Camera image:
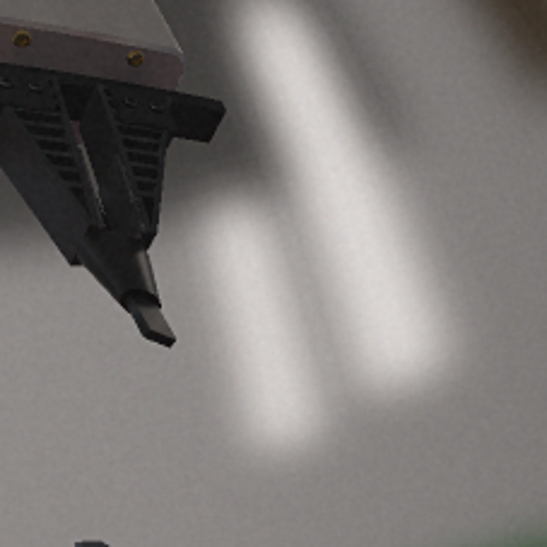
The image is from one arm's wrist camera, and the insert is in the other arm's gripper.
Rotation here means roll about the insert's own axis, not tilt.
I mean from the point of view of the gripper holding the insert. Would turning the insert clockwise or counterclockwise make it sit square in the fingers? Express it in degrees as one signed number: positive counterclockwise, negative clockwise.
-18
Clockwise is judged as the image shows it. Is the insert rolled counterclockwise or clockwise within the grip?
clockwise
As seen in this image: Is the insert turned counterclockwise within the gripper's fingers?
no
